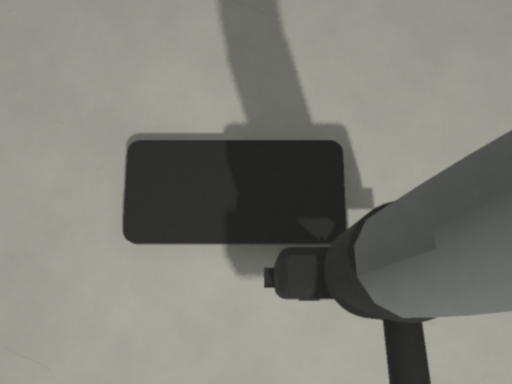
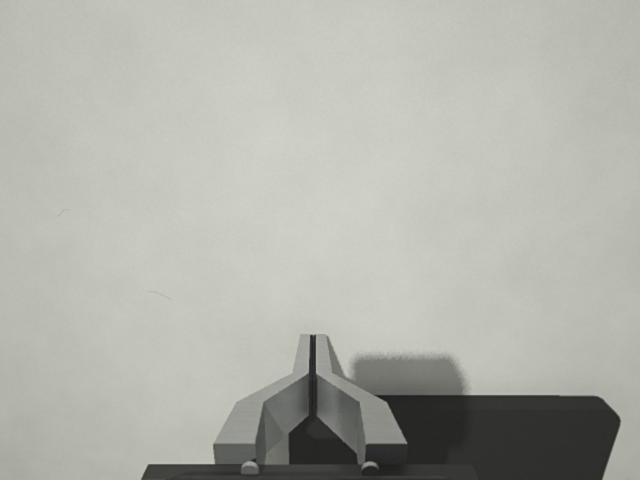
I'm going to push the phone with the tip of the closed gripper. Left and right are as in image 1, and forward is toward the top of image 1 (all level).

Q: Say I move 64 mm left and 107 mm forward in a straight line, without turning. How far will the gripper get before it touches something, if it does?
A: About 21 mm
